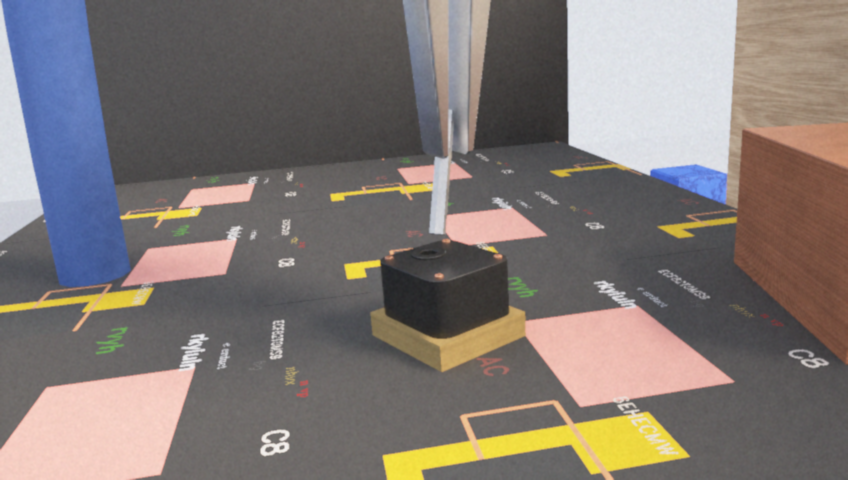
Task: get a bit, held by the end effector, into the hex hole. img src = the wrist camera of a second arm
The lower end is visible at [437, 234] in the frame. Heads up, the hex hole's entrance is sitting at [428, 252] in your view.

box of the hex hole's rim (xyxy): [420, 249, 437, 254]
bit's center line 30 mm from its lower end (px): [441, 173]
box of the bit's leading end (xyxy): [430, 234, 444, 235]
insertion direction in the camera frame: [0.07, 0.96, 0.29]
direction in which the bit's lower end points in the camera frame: [-0.07, 1.00, -0.03]
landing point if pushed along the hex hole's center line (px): [438, 250]
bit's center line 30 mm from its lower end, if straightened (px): [433, 173]
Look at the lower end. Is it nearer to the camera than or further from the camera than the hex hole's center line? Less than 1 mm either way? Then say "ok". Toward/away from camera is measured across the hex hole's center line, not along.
further
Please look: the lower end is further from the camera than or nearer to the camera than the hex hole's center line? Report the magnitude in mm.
further, 2.2 mm
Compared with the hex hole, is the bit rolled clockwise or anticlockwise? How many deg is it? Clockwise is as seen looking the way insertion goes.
Can't tell exactly from this view: probably between 13 deg clockwise and 16 deg anticlockwise. A closer look or another angle would help.
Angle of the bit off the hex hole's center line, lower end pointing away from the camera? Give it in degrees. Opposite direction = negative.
-18
